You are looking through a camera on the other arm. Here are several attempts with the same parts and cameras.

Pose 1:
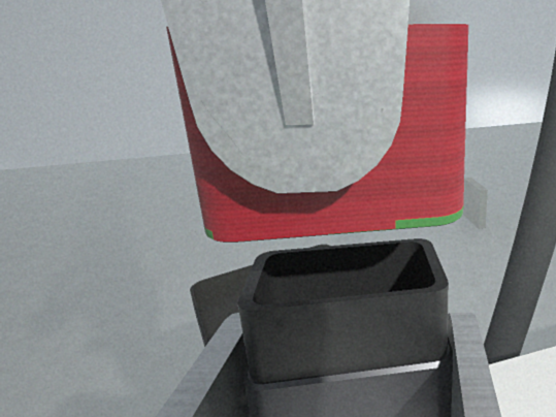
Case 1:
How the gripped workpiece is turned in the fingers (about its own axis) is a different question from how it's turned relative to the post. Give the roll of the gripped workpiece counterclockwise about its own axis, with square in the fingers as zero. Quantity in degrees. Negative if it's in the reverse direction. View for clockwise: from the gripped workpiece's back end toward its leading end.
4.6
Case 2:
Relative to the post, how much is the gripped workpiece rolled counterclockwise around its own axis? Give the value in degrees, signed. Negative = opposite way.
0.0
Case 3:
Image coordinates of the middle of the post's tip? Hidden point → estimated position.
(346, 269)
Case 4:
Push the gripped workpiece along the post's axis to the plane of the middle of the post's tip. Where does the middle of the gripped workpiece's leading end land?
(345, 269)

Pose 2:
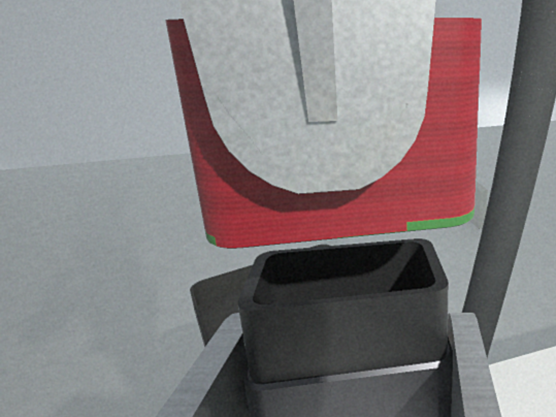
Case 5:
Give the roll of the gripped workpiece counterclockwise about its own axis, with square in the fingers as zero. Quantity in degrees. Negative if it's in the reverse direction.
0.8
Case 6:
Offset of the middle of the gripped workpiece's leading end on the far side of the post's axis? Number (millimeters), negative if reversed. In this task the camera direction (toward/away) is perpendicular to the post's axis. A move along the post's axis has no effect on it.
-2.5
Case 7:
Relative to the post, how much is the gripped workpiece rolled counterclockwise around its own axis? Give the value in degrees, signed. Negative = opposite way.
2.2
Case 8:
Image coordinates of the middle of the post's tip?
(346, 269)
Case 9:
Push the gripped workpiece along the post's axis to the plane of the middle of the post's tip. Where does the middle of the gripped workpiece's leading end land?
(350, 276)

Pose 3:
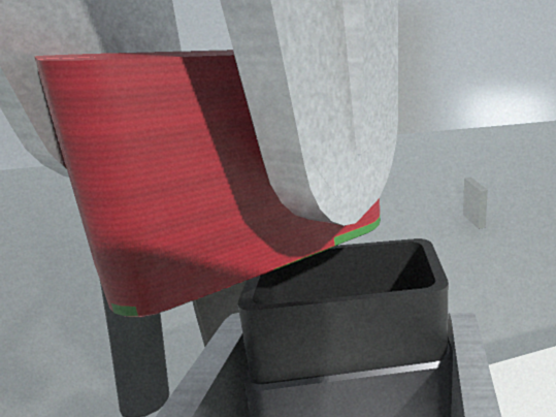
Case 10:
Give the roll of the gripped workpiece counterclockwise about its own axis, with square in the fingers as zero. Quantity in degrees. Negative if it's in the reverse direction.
-27.4
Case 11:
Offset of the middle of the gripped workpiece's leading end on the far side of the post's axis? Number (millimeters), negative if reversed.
-1.6
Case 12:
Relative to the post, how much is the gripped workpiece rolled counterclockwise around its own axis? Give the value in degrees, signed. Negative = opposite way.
33.4
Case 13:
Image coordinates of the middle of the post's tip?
(346, 269)
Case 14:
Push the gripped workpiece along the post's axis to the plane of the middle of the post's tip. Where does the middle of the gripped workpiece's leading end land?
(258, 289)

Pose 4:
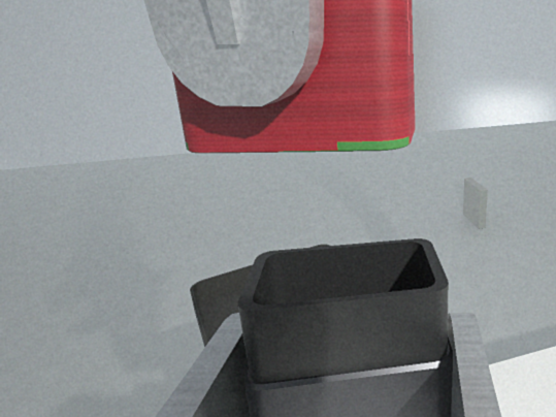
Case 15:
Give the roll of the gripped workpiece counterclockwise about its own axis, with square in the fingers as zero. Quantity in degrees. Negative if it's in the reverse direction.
7.8
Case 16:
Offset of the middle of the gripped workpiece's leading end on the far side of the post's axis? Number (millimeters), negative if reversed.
11.8
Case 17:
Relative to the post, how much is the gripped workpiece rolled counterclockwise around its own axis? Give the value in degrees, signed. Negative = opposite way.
-12.5
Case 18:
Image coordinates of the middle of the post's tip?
(346, 269)
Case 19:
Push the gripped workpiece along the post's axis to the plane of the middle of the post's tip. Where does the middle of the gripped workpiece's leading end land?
(320, 240)

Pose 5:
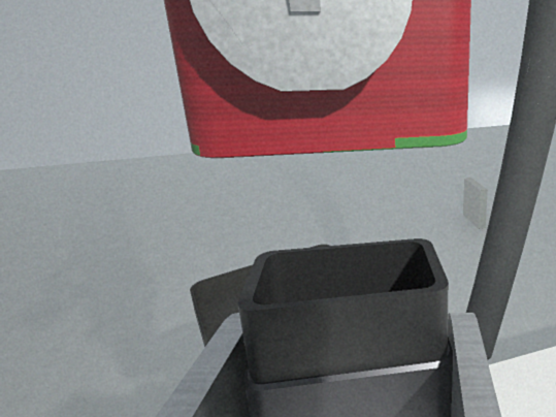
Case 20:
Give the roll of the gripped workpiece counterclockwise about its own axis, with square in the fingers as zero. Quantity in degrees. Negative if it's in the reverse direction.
0.0
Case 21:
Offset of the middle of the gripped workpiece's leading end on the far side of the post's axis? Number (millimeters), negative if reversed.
0.0
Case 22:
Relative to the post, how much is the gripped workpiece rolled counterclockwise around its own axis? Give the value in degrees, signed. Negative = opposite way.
0.0
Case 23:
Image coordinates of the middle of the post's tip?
(346, 269)
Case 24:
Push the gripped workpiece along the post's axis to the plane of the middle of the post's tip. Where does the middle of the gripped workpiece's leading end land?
(346, 269)

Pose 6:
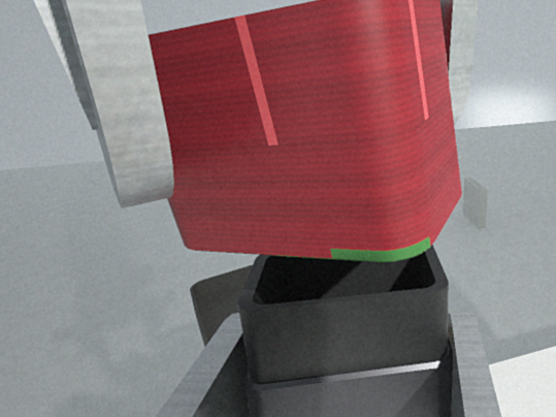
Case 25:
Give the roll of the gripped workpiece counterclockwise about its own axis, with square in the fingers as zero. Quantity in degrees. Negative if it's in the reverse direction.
30.8
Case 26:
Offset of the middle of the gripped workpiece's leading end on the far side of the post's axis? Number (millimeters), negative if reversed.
-6.8
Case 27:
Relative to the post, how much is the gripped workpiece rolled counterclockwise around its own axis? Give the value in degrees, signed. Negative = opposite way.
-28.7
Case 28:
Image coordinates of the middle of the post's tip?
(346, 269)
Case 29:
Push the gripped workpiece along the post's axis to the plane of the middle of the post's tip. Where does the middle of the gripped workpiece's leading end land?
(333, 293)

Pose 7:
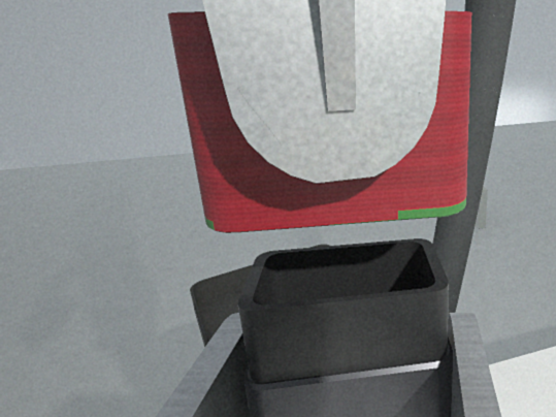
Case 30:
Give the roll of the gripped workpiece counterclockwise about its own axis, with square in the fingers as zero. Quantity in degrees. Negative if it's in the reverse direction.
-9.4
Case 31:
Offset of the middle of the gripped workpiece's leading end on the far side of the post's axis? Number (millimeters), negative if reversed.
-0.1
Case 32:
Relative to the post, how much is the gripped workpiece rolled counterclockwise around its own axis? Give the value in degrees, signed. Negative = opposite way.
0.0
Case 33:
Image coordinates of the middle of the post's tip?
(346, 269)
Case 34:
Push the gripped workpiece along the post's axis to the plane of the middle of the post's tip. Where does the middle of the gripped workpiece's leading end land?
(347, 269)

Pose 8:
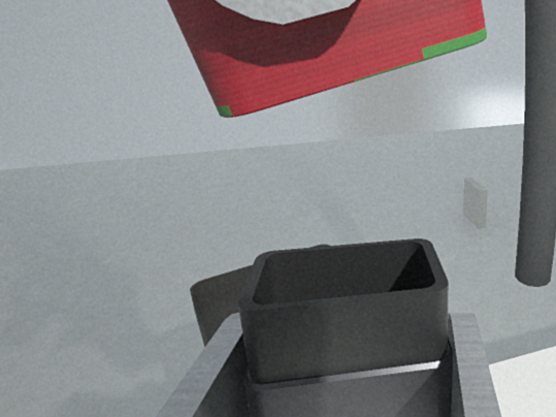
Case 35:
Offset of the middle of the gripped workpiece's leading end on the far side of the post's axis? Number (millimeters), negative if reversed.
0.3
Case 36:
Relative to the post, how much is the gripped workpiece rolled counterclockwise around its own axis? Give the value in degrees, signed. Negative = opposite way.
7.8
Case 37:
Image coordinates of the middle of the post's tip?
(346, 269)
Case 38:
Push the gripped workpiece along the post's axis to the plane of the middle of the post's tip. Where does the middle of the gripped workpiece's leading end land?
(363, 266)
